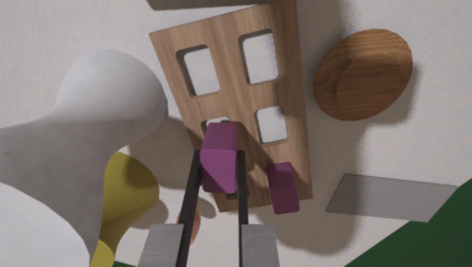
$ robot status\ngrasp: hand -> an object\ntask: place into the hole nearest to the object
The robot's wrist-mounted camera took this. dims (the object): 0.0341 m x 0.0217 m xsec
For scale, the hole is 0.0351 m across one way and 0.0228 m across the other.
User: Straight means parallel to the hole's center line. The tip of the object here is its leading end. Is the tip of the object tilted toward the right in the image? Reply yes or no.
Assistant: yes

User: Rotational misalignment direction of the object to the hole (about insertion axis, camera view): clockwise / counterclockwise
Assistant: clockwise

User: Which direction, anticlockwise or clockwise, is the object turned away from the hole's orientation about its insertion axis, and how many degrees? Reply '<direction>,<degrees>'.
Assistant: clockwise,14

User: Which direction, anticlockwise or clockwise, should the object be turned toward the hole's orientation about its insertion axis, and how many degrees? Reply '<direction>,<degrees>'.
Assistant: anticlockwise,14

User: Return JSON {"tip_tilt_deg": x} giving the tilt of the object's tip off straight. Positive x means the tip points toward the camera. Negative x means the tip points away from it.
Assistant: {"tip_tilt_deg": -3}

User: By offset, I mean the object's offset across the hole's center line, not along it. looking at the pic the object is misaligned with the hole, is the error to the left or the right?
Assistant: to the right

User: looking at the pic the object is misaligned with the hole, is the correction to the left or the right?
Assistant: to the left

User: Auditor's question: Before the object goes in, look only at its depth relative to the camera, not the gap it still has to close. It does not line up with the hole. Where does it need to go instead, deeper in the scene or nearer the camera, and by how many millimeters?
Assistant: Deeper in the scene, 4.0 mm
